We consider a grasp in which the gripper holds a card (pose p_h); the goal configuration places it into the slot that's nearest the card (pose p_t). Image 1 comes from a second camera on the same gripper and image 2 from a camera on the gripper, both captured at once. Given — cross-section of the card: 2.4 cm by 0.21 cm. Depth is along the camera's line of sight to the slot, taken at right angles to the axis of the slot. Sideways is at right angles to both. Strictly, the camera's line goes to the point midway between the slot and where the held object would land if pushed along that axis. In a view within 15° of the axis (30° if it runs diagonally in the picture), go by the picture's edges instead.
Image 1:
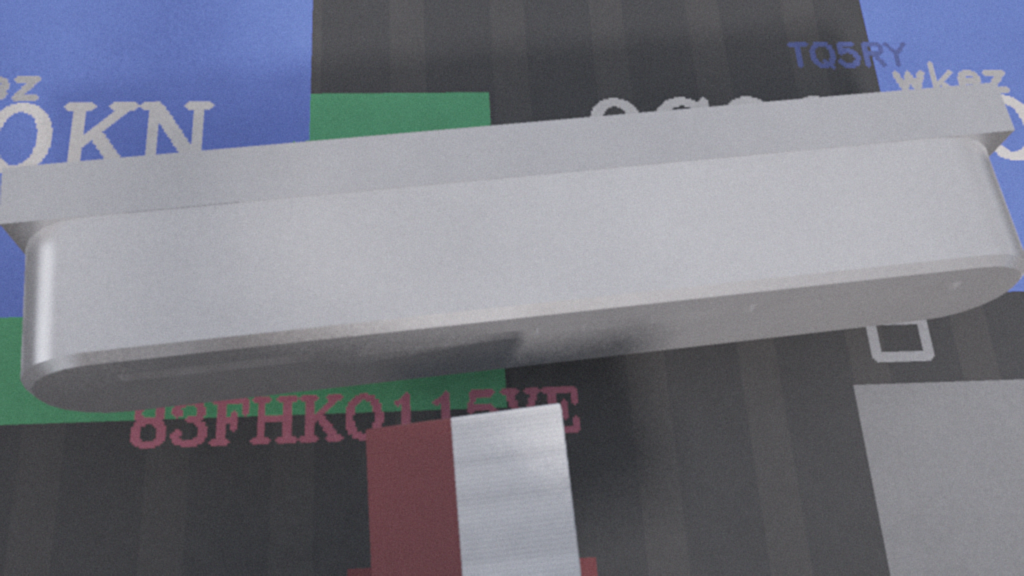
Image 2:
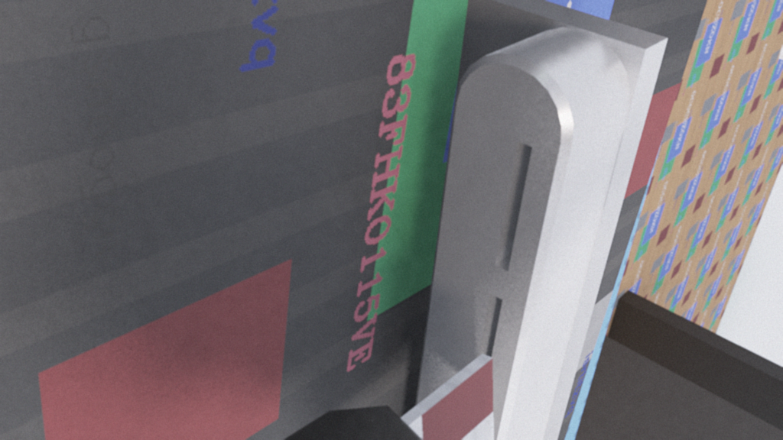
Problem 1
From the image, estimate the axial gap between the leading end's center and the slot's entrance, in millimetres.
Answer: 13.9
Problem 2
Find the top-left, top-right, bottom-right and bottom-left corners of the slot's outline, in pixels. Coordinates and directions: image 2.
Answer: (489, 292), (502, 299), (483, 397), (472, 390)
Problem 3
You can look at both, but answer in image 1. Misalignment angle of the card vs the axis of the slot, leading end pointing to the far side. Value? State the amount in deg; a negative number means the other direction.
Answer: 0
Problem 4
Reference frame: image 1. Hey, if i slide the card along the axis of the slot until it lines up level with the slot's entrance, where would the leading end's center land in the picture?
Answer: (449, 313)
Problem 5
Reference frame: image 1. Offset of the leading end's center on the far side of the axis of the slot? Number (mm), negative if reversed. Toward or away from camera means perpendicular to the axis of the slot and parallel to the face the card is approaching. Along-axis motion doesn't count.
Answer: -10.2
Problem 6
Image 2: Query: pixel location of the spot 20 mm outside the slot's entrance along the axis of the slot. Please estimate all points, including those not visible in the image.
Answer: (420, 402)
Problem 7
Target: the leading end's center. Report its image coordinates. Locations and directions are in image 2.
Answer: (488, 415)
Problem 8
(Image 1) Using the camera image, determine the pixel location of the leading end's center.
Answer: (463, 418)
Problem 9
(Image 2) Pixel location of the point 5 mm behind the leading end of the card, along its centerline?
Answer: (472, 430)
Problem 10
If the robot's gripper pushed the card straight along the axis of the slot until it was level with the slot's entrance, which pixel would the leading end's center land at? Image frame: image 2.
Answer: (532, 374)
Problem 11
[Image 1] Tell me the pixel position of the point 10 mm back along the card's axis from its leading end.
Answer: (469, 499)
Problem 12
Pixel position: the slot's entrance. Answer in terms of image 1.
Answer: (448, 341)
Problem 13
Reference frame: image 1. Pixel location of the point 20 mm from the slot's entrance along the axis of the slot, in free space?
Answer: (467, 486)
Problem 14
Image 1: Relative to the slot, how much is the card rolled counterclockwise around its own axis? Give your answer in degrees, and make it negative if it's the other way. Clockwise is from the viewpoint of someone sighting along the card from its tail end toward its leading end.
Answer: +12
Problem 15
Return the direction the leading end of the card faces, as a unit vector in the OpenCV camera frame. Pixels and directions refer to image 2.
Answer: [0.65, -0.33, 0.69]
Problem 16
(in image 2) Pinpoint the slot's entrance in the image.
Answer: (486, 347)
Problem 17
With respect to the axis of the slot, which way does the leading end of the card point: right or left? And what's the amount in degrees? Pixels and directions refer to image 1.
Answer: 3 degrees right
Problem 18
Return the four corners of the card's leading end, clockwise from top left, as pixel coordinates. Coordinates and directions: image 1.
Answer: (365, 428), (559, 402), (561, 407), (370, 433)
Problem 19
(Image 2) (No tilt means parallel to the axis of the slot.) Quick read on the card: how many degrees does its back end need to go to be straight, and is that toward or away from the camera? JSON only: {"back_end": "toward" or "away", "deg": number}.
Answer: {"back_end": "away", "deg": 3}
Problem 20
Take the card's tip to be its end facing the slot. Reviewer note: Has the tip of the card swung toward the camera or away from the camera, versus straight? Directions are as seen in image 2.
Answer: The tip has swung 3° away from the camera.
